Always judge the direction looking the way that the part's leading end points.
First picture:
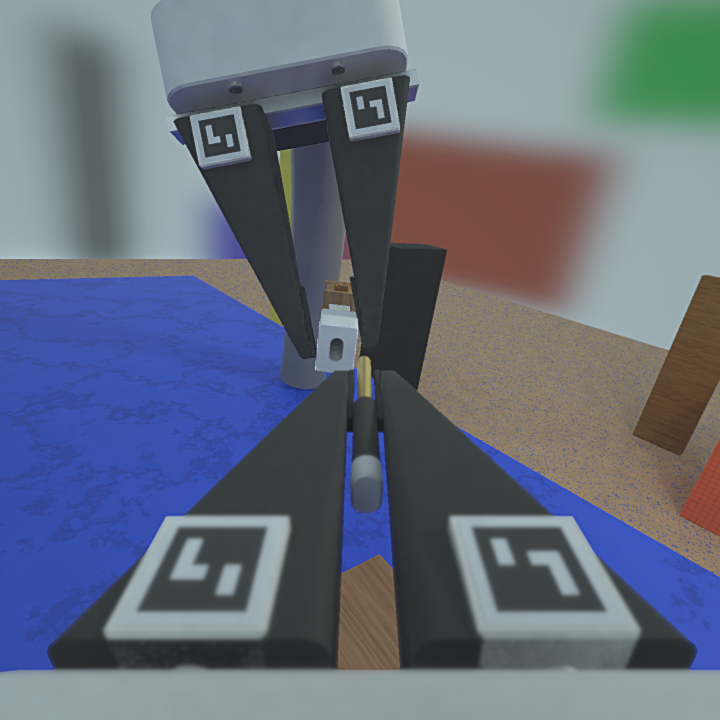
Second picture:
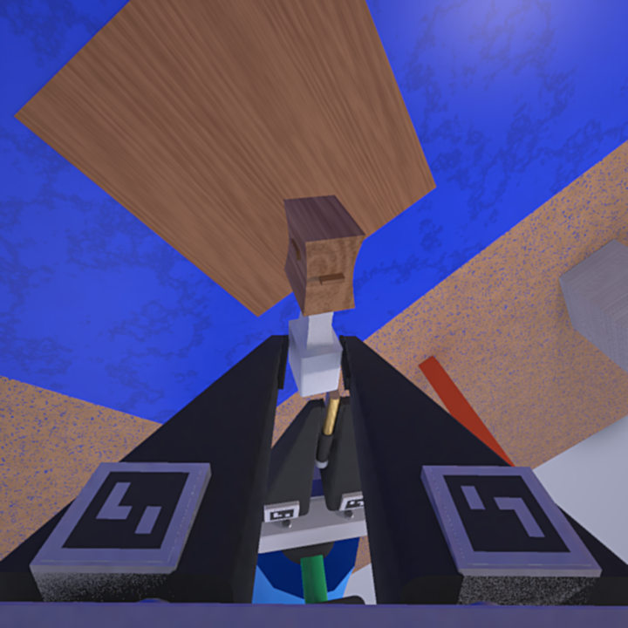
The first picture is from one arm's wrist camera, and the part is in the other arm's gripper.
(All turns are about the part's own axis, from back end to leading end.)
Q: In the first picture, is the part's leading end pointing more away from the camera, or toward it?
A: Toward
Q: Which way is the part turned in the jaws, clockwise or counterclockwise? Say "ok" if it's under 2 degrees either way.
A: Counterclockwise
